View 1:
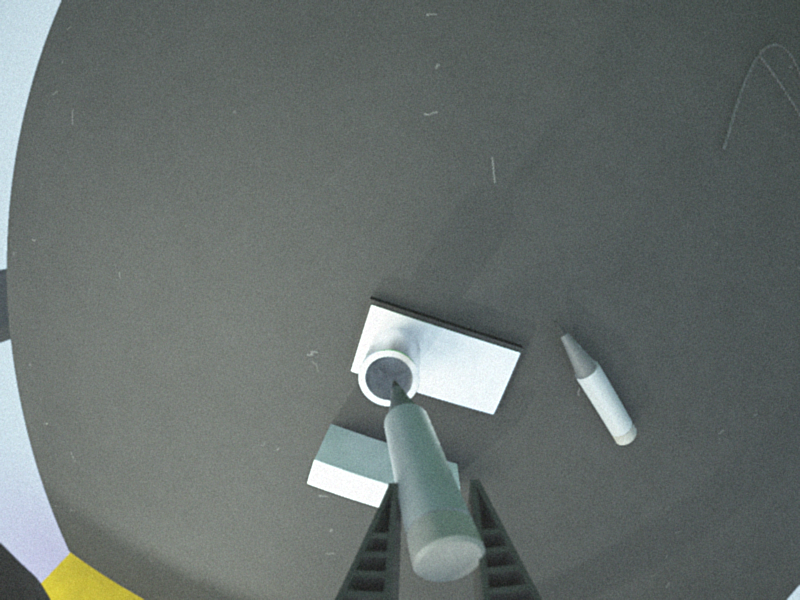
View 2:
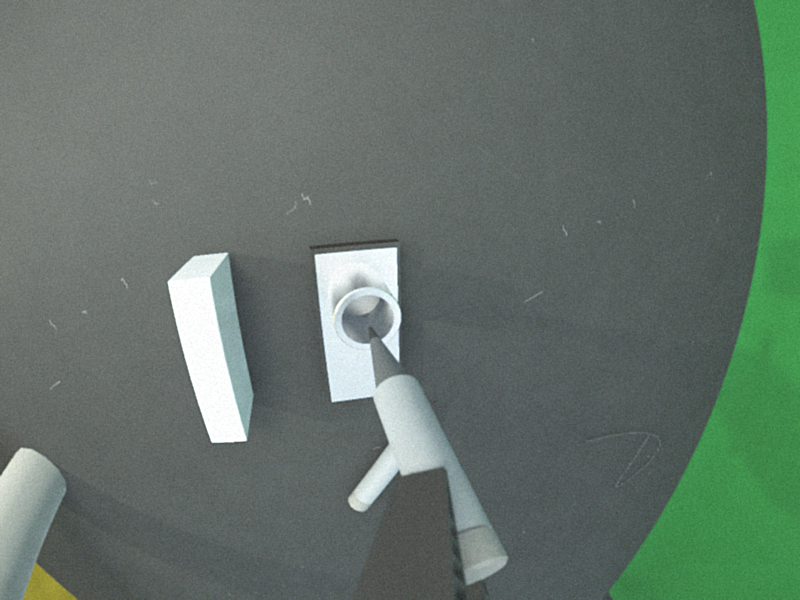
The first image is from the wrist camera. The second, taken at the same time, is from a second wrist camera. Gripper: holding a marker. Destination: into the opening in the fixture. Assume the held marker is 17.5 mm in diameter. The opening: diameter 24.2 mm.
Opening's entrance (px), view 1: [388, 379]
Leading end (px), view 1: [394, 382]
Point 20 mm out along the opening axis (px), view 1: [384, 396]
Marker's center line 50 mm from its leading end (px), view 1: [409, 434]
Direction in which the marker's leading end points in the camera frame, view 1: [-0.13, -0.19, 0.97]
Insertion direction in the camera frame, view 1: [0.06, -0.19, 0.98]
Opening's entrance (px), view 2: [368, 320]
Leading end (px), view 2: [369, 328]
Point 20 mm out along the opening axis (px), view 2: [376, 340]
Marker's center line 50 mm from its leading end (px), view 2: [403, 409]
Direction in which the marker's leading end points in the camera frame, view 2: [-0.30, -0.51, 0.81]
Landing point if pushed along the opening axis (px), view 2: [369, 326]
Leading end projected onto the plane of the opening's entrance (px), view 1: [394, 380]
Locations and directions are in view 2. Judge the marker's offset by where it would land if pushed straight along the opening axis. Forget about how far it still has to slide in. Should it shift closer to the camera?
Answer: Yes
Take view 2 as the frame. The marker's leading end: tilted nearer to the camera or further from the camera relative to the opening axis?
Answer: Nearer
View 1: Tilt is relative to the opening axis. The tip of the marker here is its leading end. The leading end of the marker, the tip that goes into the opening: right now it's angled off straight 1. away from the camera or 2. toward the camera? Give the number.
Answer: 1
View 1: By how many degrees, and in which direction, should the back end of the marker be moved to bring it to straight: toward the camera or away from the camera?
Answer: 2.4°, away from the camera
